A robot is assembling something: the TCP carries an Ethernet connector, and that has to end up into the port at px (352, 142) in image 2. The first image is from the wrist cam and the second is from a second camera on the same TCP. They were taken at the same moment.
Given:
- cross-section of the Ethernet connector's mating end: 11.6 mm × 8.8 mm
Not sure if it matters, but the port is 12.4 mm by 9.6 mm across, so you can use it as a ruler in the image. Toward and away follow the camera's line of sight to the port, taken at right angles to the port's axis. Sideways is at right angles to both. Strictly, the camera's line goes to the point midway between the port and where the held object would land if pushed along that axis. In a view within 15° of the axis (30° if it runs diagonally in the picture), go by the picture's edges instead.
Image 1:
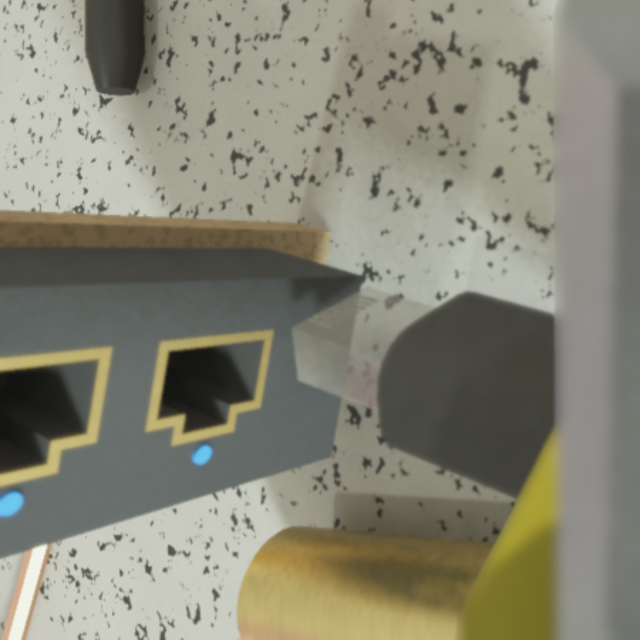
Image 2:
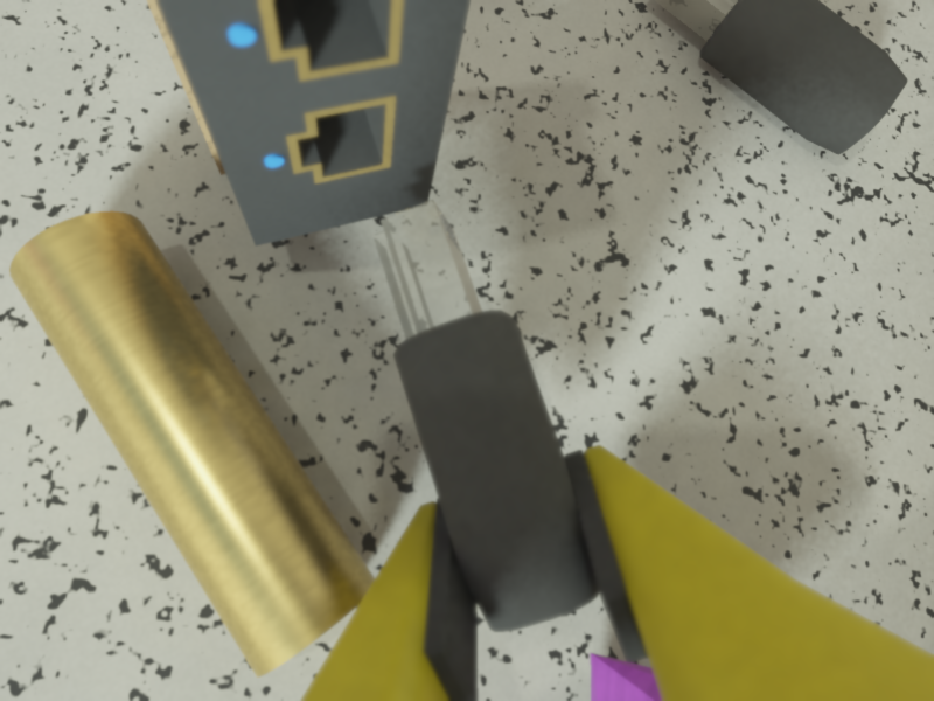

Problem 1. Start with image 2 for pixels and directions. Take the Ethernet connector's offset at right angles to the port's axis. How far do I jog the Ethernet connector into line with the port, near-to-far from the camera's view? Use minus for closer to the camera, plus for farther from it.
-10.1 mm

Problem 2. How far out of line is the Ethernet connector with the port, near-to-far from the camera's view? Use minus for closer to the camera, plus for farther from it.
+10.1 mm

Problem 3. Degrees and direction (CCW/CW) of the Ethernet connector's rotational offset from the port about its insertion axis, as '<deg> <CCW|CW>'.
21 CCW

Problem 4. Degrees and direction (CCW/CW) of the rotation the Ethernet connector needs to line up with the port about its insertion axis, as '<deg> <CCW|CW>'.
21 CW

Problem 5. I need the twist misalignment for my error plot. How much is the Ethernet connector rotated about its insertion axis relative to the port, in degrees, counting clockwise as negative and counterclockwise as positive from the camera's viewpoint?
21°

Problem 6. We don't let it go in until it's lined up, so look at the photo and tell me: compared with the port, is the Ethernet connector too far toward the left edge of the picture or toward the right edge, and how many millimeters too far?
Toward the right edge, 4.5 mm
